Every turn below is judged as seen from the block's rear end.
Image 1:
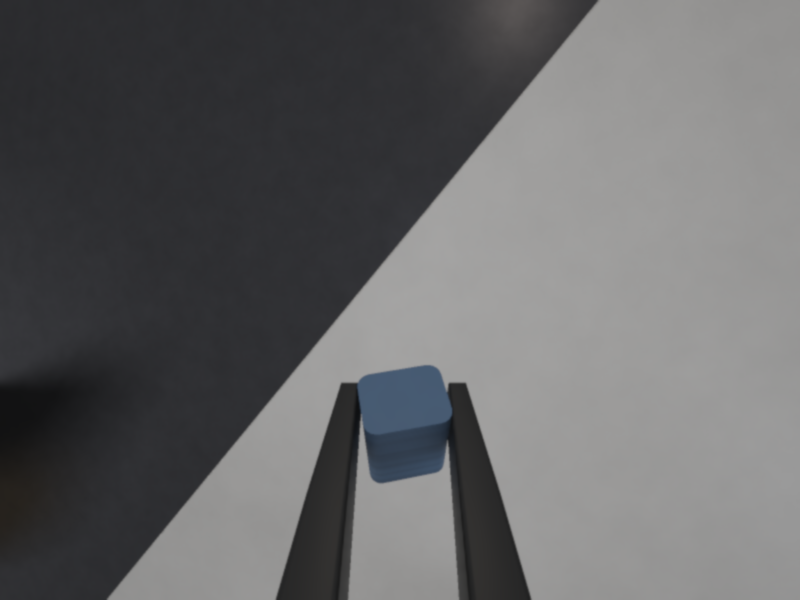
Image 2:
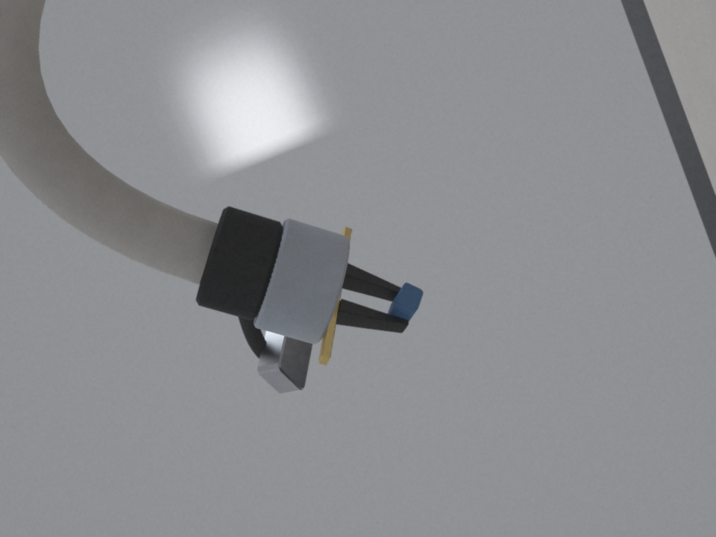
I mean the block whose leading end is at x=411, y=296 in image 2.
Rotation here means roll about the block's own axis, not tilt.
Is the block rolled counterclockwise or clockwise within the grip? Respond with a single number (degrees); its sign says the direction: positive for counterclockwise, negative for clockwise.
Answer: +11
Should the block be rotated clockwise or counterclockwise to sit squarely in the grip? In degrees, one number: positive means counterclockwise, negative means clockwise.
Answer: -11
